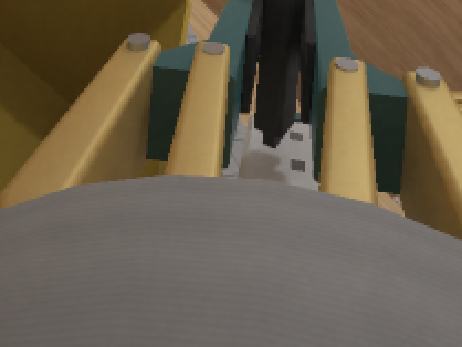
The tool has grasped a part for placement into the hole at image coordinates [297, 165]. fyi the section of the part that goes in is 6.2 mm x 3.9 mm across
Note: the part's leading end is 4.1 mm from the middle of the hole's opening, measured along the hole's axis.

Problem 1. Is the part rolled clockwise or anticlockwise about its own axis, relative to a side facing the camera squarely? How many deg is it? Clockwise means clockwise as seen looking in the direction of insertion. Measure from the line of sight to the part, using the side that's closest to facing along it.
Unclear from this view: somewhere between 65° clockwise and 18° clockwise. A closer look or another angle would help.

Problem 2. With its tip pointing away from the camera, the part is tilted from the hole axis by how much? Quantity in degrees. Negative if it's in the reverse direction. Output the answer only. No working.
+12

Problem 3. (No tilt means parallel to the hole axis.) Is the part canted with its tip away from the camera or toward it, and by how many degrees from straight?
Tip away from the camera, 12°

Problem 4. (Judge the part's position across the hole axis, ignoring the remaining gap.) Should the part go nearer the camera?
Yes

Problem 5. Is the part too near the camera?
No

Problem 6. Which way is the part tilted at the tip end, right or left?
Right

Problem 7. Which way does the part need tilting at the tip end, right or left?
Left

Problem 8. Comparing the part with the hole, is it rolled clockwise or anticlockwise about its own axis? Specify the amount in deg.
Unclear from this view: probably between 39° clockwise and 9° anticlockwise. I'd look again from closer, or from another side.

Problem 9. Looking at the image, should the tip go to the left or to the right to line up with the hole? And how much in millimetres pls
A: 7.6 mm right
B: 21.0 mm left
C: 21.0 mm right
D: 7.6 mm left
A

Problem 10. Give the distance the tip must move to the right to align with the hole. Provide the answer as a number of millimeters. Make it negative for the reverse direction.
+7.6

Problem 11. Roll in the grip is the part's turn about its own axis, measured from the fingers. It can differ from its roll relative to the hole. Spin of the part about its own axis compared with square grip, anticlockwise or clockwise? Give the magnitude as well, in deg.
Can't tell exactly from this view: somewhere between 32° clockwise and 16° anticlockwise. I'd look again from closer, or from another side.
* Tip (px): [273, 140]
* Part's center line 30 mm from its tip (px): [281, 37]
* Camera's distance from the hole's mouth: 17.4 cm
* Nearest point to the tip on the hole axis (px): [299, 149]
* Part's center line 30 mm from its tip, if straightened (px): [286, 31]
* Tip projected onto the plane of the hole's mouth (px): [271, 156]
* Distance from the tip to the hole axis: 7.8 mm
